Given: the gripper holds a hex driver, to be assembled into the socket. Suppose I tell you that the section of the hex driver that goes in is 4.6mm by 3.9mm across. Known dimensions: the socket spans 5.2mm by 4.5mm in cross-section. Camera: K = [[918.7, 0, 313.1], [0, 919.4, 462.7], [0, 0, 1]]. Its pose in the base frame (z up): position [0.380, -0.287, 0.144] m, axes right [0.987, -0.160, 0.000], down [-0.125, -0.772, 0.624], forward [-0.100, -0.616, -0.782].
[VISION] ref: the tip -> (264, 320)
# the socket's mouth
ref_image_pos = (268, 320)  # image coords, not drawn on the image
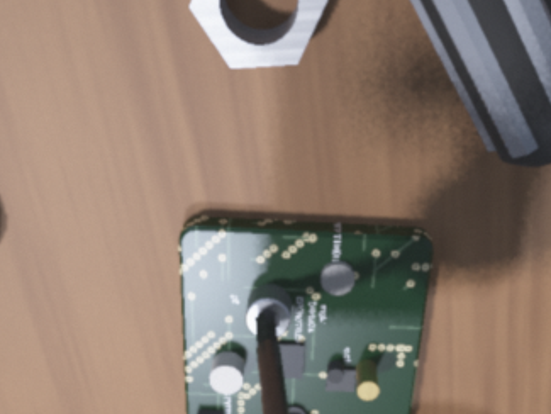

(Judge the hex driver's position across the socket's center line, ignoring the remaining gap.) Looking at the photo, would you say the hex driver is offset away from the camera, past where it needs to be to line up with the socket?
No
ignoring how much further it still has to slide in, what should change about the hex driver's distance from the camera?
make it farther
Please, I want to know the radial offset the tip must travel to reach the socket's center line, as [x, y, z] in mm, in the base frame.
[0.4, -0.9, 0.0]
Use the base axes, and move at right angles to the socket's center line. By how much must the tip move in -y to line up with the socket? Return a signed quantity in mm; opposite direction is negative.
0.9
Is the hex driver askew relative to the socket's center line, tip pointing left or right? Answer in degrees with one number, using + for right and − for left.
-6
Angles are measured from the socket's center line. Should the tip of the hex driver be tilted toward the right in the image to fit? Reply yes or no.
yes
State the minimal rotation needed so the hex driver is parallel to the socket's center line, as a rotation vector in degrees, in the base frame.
[-4, -6, 0]
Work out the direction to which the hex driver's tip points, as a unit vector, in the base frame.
[-0.10, 0.06, -0.99]
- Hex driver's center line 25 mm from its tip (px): (274, 398)
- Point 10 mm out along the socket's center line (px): (266, 346)
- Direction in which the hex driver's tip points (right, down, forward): [-0.10, -0.66, 0.75]
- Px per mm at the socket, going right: 5.1
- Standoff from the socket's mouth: 1.8 mm
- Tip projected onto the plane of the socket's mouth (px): (265, 316)
